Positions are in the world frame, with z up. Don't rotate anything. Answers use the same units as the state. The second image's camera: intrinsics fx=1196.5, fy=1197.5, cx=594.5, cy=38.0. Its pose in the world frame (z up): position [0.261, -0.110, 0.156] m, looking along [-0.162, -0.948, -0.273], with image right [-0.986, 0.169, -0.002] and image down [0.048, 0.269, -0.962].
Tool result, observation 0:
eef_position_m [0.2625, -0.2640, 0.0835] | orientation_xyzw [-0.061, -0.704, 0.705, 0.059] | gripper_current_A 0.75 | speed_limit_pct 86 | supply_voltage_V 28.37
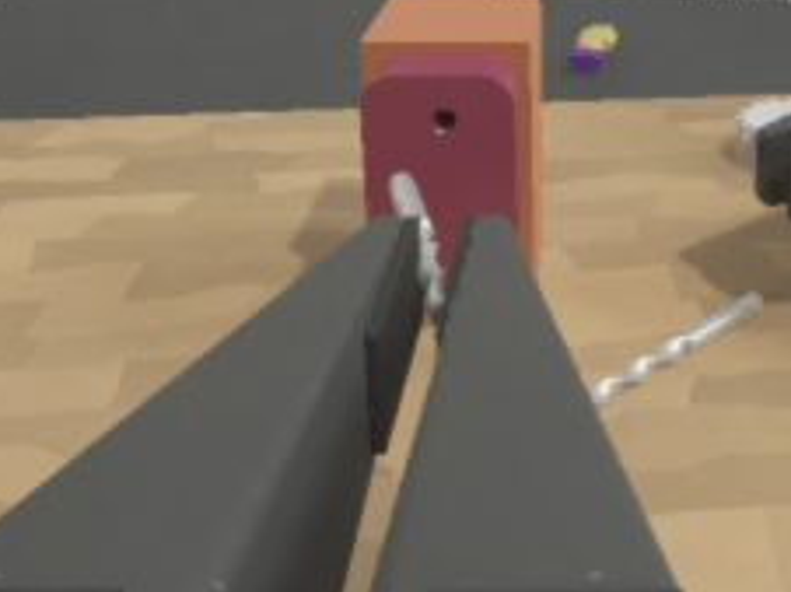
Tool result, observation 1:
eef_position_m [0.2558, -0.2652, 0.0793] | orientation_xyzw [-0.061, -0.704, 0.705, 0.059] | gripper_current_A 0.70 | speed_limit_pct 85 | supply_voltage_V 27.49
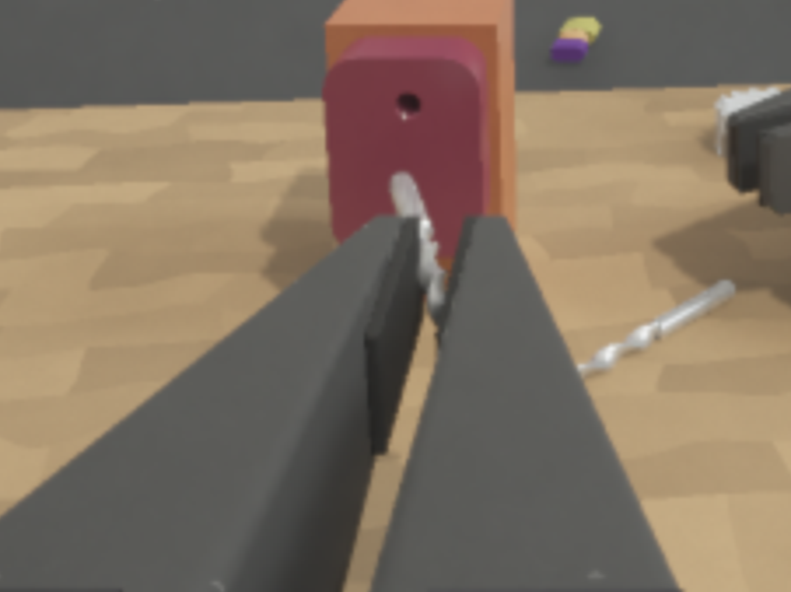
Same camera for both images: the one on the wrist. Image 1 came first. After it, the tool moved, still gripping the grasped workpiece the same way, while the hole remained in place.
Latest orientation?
[-0.061, -0.704, 0.705, 0.059]

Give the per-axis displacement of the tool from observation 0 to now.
[-0.0067, -0.0012, -0.0042]
